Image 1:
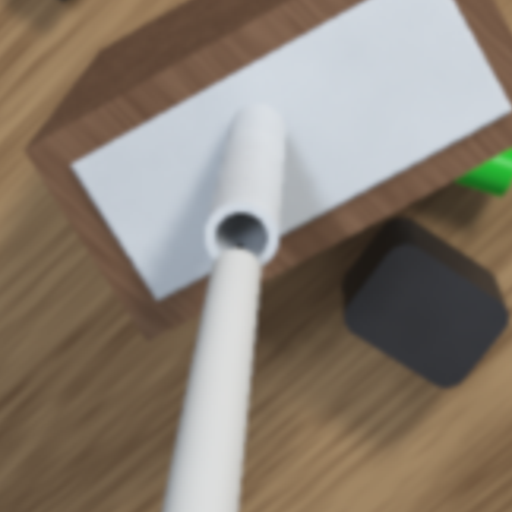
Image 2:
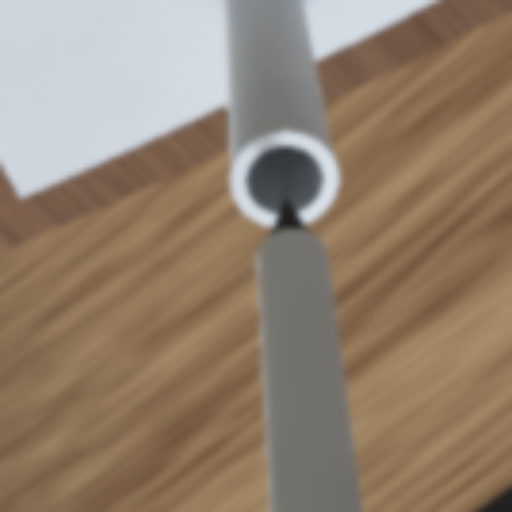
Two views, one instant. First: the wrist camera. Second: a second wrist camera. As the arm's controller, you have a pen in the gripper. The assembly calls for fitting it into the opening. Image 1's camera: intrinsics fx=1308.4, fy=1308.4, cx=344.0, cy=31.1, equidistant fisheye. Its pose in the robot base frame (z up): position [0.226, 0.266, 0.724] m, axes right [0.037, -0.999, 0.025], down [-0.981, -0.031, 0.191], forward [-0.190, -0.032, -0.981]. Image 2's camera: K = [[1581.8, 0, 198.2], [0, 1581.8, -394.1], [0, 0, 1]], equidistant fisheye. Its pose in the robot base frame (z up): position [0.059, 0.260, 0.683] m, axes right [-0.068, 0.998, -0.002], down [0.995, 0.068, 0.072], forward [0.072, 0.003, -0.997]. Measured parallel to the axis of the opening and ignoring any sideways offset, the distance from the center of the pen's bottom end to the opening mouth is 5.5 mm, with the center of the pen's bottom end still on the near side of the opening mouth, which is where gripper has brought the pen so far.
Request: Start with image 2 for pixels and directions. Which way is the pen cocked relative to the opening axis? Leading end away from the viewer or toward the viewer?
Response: toward
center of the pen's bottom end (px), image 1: (240,245)
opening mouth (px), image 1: (241,237)
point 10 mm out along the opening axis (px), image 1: (238,256)
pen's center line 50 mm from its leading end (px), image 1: (223,353)
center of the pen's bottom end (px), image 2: (286,201)
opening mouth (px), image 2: (284,180)
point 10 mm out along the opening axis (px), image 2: (288,214)
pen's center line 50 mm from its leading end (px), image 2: (309,440)
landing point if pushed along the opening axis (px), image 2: (284,183)
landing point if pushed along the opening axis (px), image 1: (241,235)
